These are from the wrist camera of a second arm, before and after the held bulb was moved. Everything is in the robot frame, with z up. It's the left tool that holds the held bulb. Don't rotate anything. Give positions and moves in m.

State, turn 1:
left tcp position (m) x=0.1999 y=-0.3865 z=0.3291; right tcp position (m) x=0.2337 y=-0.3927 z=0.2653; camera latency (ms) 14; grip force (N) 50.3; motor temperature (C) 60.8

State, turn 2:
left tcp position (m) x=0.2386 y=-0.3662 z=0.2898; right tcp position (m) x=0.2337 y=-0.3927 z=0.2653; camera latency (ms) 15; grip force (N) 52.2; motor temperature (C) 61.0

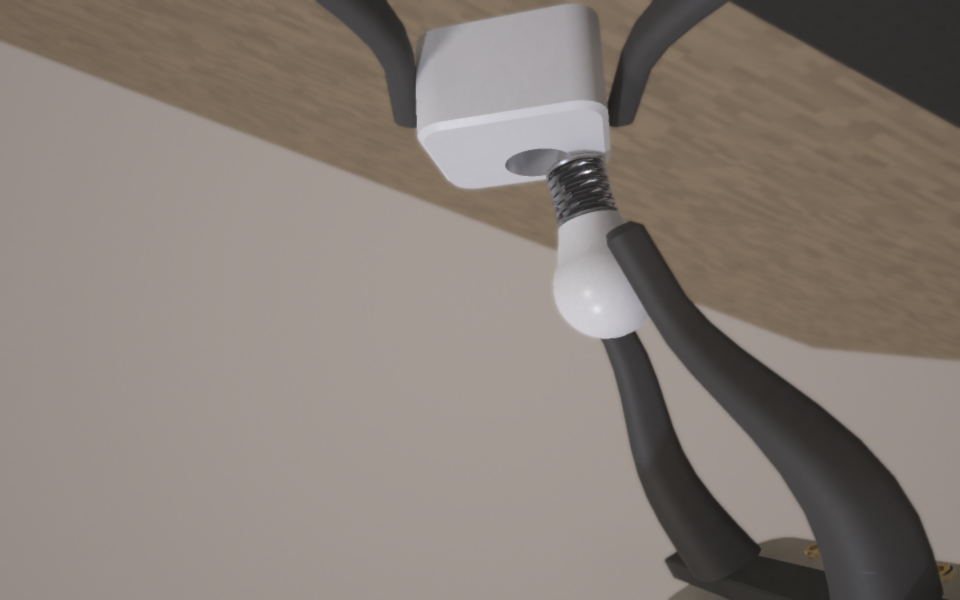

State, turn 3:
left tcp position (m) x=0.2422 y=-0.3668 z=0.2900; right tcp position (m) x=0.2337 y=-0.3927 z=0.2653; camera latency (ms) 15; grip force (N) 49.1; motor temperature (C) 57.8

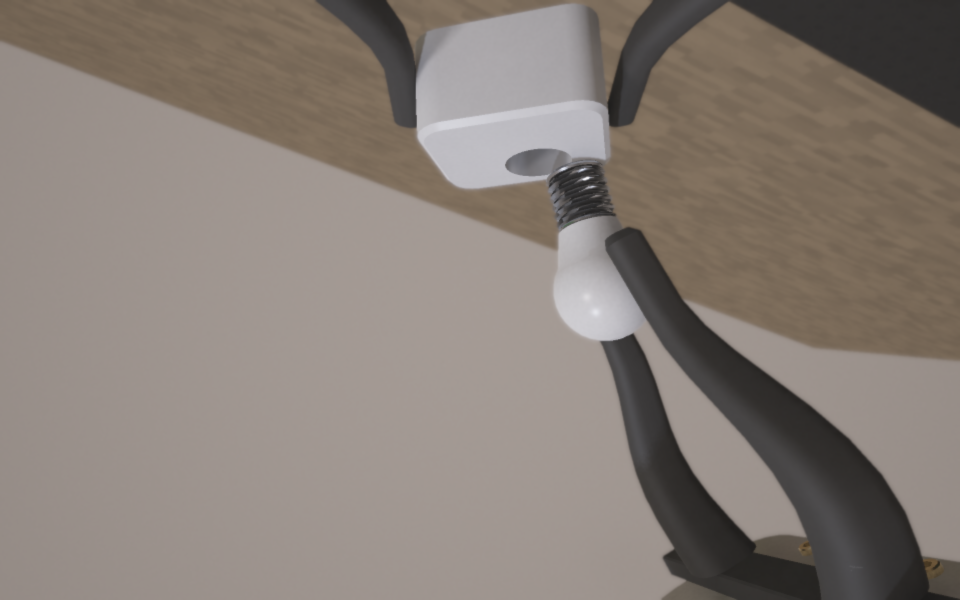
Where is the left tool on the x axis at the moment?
0.2422
